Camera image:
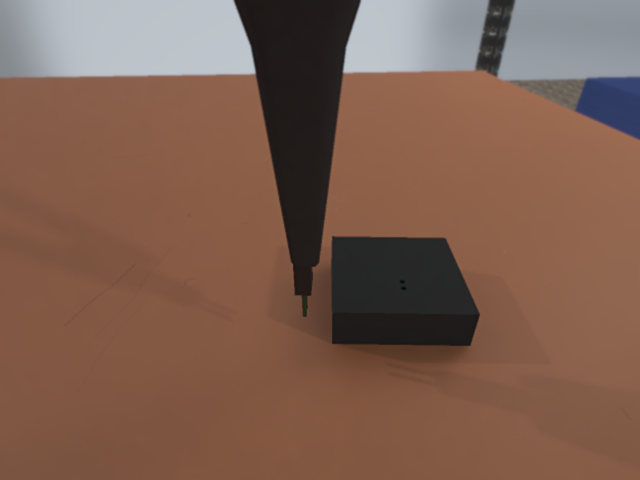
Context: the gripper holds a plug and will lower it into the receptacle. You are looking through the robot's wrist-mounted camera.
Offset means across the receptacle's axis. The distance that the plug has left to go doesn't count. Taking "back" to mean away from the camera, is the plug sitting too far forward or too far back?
too far forward
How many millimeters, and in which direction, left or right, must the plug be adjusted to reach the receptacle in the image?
23.0 mm, right
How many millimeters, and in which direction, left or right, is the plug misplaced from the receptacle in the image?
23.0 mm, left
